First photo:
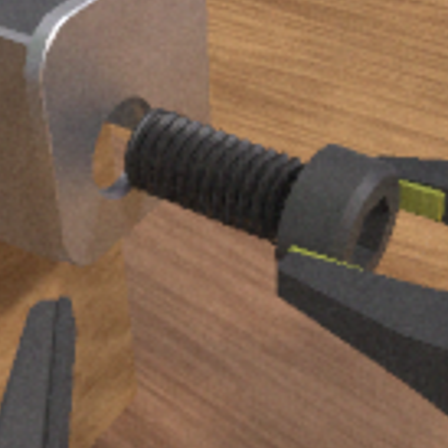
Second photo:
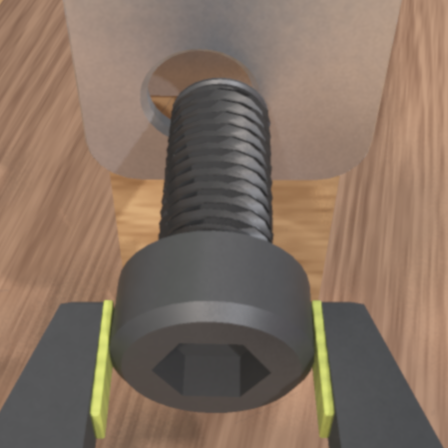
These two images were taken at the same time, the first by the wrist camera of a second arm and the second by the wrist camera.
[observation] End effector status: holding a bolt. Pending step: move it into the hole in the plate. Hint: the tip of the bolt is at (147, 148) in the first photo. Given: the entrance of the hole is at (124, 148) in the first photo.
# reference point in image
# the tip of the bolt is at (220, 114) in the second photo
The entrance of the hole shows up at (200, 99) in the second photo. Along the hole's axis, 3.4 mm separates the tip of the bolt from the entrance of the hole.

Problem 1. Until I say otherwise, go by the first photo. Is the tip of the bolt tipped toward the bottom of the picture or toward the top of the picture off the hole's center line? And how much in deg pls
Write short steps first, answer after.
Tip at (147, 148)
50 mm back along its center line: (339, 222)
If it were straight, that would be at (342, 214)
The difference has a component of 9.4 px toward the bottom of the picture
At about 4.7 px/mm, that's 9.4 / 4.7 = 2.0 mm
Its tail end leans asin(2.0 / 50) = 2° that way, so its tip points toward the top of the picture
Answer: up, 2 degrees
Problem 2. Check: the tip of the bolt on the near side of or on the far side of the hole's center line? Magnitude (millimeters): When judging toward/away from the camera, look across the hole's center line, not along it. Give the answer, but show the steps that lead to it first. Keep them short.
The first photo: tip at (147, 148), hole at (124, 148)
The second photo: tip at (220, 114), hole at (200, 99)
Let g be the gap along the axis, d the offset away from the first photo's camera, and s the offset downward in the first photo
s ≈ -1.8 mm
In the first photo it looks 4.8 mm out along the axis: 0.86 g + 0.52 d = 4.8
In the second photo it looks 4.0 mm across the axis (right is positive): 0.79 d - 0.61 s = 4.0
Solving: g = 3.4 mm, d = 3.7 mm
Answer: far side, 3.7 mm
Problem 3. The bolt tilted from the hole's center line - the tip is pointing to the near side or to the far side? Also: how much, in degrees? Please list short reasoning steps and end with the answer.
If it were straight, the bolt would be seen about 60° from end-on
It's seen about 60° from end-on
Its tail end leans 60 - 60 = 0°
Answer: 0 degrees
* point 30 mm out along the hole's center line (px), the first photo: (239, 187)
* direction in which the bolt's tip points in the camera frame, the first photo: [-0.87, -0.37, 0.32]
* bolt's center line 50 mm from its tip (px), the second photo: (212, 327)
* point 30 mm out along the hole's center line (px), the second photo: (197, 208)
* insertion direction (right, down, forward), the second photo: [-0.01, -0.74, 0.67]
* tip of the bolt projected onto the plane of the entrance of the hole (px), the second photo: (220, 103)
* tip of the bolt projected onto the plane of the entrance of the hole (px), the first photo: (135, 143)
